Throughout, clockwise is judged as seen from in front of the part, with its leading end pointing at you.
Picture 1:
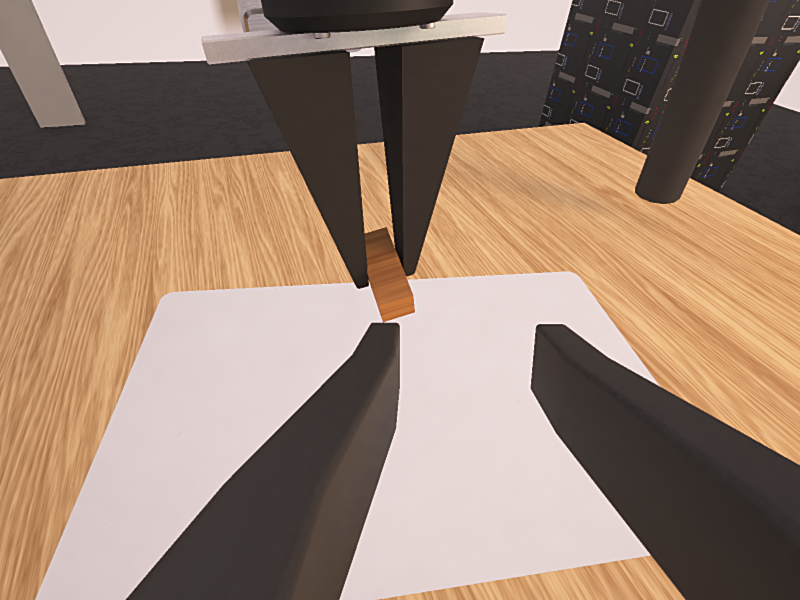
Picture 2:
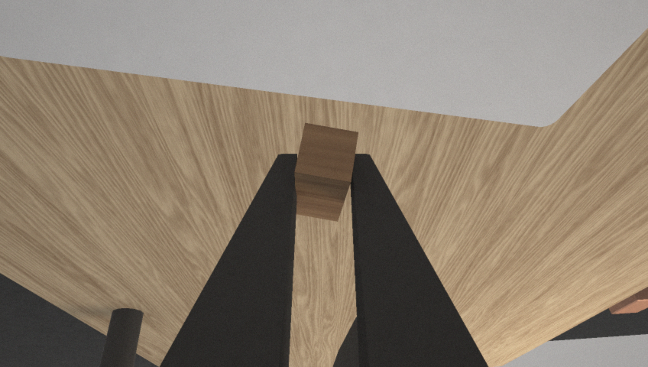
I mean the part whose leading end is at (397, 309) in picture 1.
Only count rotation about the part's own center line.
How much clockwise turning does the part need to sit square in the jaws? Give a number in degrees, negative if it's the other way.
+10
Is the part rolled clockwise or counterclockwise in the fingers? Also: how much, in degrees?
10° counterclockwise
